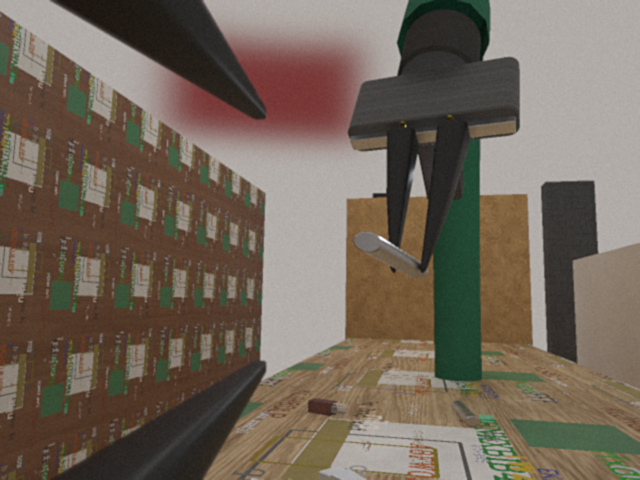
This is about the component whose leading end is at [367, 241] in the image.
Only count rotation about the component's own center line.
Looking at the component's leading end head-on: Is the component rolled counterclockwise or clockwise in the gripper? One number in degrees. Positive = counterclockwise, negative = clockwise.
-15

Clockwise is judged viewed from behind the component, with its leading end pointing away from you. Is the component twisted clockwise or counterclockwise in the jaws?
Counterclockwise

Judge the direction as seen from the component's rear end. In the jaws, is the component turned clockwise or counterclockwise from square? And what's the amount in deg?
15 degrees counterclockwise

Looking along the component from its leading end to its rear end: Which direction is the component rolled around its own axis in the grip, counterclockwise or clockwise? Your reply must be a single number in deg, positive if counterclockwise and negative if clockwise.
-15
